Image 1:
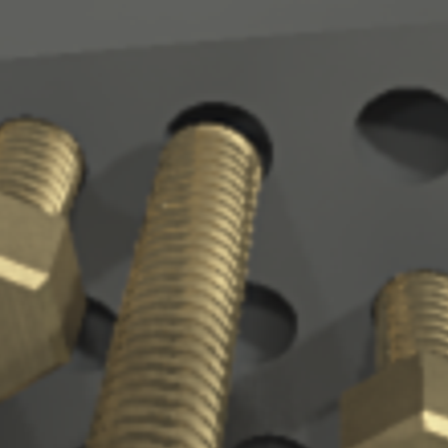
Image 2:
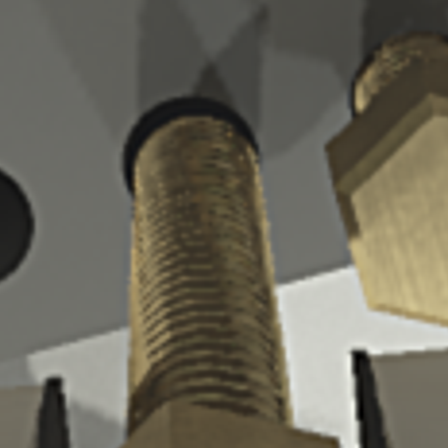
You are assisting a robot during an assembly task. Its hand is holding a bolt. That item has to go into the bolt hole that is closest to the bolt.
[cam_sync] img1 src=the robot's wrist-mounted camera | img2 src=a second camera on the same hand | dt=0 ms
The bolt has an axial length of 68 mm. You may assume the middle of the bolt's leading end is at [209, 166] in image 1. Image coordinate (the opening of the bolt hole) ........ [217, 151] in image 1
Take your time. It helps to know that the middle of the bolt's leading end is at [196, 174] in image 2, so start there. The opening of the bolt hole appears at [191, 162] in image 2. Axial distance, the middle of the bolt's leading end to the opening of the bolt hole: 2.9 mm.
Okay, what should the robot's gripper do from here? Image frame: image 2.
It's lined up and straight, so push it straight in.
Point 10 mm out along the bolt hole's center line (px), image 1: [206, 206]
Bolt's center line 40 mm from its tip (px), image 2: [208, 398]
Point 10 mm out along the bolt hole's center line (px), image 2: [192, 207]
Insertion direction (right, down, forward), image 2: [0.00, -0.23, 0.97]
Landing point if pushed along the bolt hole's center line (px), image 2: [196, 161]
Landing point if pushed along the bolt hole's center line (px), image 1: [213, 151]
